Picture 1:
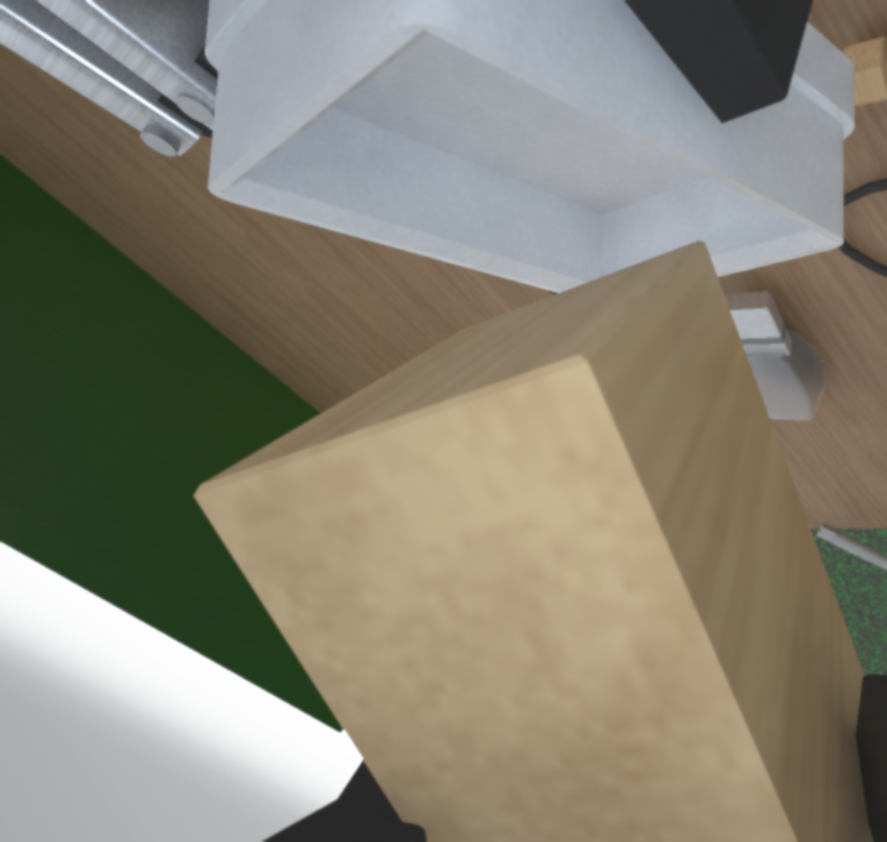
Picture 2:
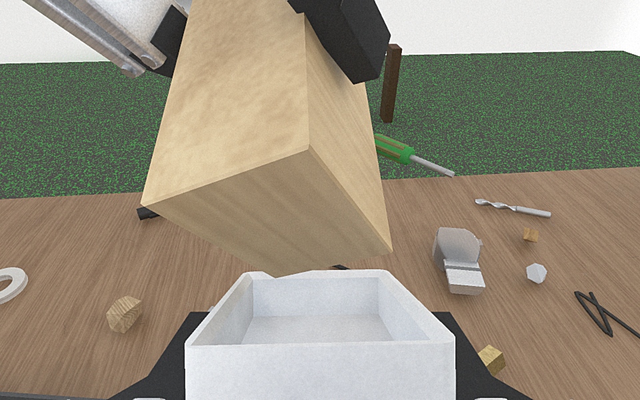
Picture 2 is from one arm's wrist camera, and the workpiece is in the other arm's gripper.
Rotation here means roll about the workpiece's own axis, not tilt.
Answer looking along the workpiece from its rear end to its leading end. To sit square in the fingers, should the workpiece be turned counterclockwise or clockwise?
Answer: Clockwise
